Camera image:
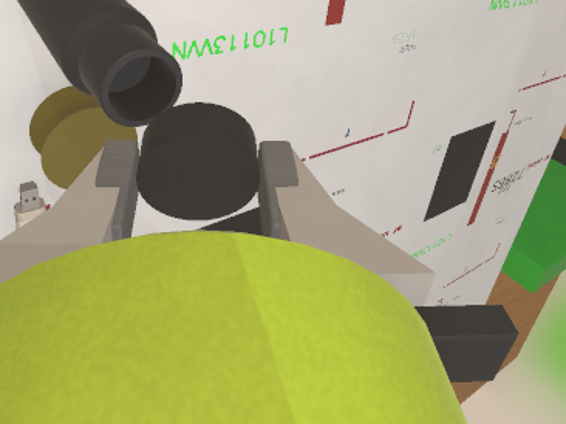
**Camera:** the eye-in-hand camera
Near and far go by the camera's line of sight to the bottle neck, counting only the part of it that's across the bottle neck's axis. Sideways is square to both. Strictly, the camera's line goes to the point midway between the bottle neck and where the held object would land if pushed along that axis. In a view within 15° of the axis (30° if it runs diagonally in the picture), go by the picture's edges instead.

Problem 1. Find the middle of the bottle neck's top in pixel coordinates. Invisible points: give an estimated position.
(143, 89)
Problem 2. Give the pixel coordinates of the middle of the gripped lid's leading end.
(199, 145)
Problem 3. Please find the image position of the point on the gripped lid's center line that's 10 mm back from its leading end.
(198, 175)
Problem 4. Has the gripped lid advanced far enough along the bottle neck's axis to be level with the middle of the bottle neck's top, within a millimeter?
No
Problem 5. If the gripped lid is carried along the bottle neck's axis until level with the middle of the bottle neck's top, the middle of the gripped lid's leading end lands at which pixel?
(165, 107)
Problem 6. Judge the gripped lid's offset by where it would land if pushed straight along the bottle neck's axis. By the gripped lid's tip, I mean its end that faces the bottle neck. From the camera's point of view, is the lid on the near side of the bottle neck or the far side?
The far side.
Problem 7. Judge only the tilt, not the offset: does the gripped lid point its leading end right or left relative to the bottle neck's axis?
Right
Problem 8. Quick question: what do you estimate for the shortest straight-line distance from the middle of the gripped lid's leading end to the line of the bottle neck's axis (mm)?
9.8
